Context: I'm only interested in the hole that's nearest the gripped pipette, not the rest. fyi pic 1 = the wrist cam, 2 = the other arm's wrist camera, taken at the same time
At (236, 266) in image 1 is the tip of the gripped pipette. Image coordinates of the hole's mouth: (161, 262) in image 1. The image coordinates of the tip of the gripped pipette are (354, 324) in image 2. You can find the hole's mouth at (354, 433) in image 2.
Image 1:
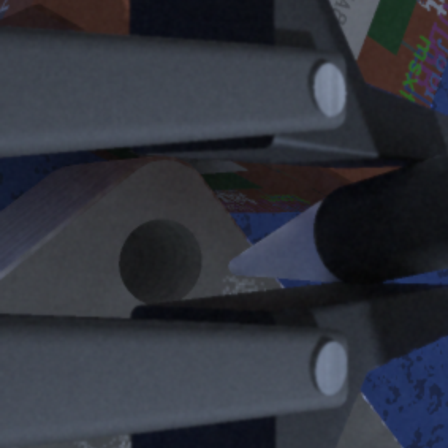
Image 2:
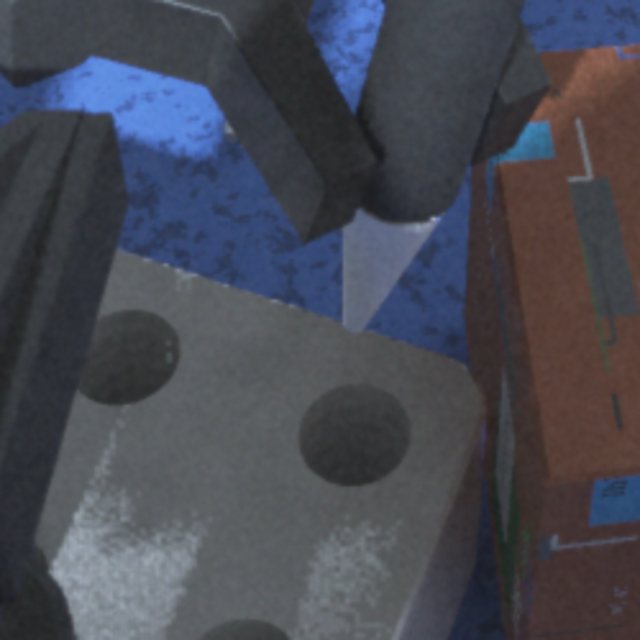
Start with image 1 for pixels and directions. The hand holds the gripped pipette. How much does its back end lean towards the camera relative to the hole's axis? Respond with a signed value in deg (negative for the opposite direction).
-4

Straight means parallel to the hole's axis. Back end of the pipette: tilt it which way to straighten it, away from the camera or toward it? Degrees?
Toward the camera, 4°
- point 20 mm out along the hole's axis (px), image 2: (352, 332)
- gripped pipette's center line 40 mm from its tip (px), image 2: (433, 72)
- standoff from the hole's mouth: 21.8 mm
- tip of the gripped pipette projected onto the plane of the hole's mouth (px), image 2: (356, 435)
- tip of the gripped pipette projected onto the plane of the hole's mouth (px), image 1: (163, 261)
